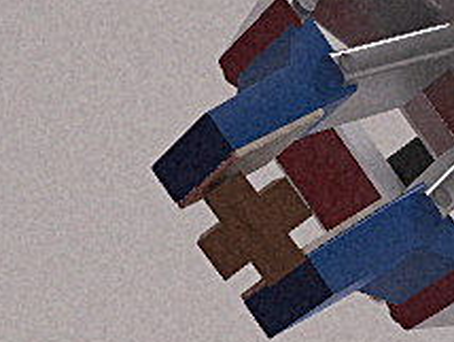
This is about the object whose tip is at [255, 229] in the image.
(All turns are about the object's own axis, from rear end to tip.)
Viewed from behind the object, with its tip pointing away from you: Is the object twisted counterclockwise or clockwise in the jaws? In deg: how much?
Clockwise, 2°

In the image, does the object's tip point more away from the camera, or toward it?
Toward
